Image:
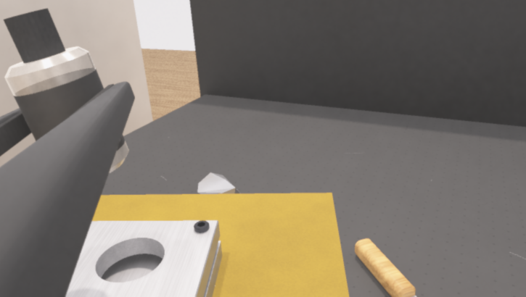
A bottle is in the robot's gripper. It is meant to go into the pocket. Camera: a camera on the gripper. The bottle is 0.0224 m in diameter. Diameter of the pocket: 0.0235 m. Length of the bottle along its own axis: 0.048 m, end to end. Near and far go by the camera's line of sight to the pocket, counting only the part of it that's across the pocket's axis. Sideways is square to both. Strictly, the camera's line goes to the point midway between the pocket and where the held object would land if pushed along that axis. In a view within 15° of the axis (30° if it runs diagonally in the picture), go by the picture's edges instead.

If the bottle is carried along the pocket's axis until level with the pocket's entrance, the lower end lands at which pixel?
(117, 266)

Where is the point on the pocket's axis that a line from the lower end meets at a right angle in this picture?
(110, 162)

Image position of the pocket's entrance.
(130, 258)

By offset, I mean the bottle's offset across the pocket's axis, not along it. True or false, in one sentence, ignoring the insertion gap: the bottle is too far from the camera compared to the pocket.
False, it is not too far from the camera.

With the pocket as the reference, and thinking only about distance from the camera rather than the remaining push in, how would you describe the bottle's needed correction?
Further from the camera

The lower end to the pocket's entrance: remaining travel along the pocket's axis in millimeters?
37.5 mm

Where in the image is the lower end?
(95, 168)

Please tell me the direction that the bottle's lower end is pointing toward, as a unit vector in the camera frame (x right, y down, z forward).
[0.24, 0.90, 0.35]

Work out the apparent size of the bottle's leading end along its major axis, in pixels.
65

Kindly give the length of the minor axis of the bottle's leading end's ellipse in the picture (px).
19

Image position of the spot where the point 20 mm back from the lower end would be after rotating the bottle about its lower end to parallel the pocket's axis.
(81, 107)

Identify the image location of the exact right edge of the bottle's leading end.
(124, 157)
